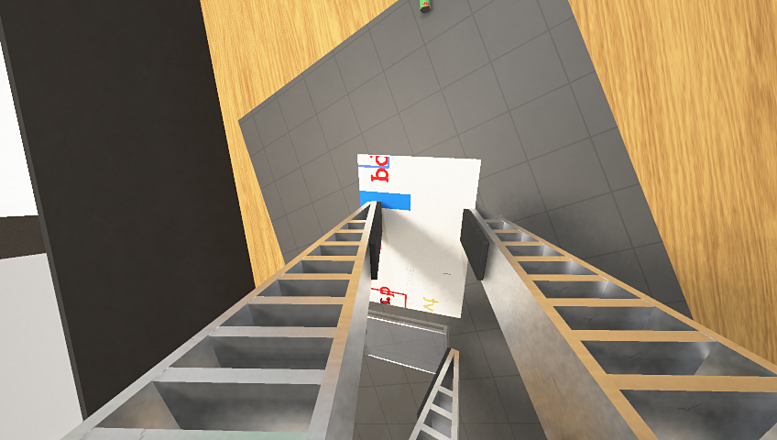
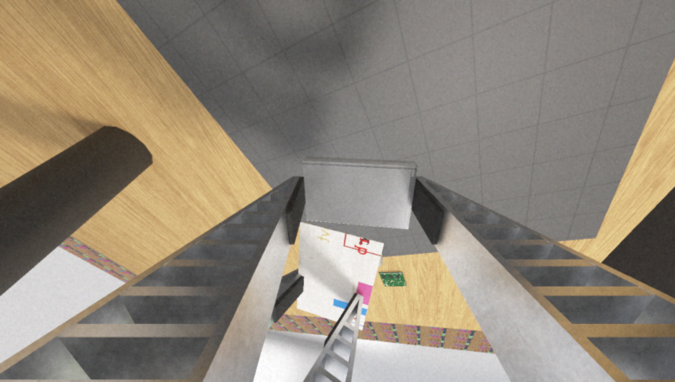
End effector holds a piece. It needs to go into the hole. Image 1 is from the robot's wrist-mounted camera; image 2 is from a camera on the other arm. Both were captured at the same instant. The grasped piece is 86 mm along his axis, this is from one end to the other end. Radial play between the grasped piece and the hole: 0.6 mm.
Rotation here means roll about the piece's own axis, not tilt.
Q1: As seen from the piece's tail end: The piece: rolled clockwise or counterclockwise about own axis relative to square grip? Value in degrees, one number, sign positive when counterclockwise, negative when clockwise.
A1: -14
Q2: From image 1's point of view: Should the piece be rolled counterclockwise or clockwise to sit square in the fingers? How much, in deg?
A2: counterclockwise, 14°
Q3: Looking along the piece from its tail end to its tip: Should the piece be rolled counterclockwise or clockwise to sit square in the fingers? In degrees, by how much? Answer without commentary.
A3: counterclockwise, 14°
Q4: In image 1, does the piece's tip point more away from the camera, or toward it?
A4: away
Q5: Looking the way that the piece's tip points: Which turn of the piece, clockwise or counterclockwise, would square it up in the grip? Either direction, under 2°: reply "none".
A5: counterclockwise
